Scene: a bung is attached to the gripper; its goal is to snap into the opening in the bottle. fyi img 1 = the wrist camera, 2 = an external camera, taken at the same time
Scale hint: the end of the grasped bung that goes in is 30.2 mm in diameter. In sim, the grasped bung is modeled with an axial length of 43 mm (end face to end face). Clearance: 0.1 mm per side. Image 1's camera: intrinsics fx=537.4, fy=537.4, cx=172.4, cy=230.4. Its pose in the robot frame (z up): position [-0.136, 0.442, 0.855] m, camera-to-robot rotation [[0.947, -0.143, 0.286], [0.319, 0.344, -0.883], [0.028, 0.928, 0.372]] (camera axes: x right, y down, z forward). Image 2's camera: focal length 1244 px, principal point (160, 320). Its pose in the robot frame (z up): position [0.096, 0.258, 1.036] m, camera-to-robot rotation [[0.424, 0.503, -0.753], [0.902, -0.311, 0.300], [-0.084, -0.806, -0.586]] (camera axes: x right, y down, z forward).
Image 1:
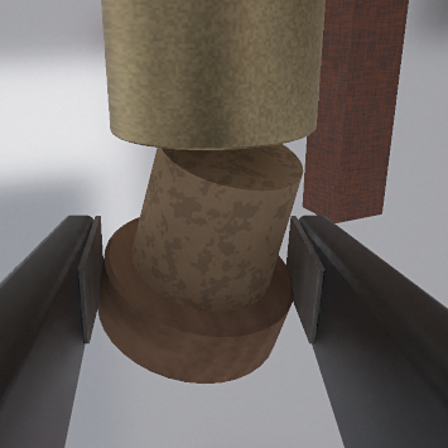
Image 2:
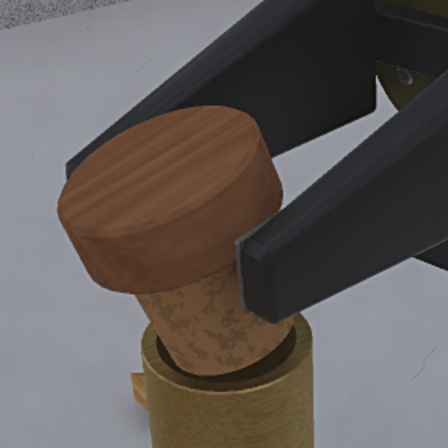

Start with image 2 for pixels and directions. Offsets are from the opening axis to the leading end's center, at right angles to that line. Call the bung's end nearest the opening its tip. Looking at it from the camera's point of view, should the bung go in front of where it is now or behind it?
behind

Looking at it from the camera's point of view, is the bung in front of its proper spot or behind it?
front
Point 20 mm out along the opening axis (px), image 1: (212, 228)
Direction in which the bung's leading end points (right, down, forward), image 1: [0.18, -0.81, -0.56]
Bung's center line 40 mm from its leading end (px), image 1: (189, 305)
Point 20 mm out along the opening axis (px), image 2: (220, 261)
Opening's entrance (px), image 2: (226, 338)
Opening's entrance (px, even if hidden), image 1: (211, 127)
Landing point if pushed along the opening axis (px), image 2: (233, 349)
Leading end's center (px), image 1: (231, 151)
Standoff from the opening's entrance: 5.2 mm

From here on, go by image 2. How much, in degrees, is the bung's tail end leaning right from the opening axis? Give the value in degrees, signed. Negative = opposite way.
-18

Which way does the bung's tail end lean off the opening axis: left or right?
Left
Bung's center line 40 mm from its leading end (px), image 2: (159, 175)
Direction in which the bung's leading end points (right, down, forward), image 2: [0.38, 0.75, 0.54]
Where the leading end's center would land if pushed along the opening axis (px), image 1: (231, 124)
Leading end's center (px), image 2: (232, 329)

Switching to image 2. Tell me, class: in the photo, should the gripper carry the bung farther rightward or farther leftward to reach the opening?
It should carry it farther leftward.
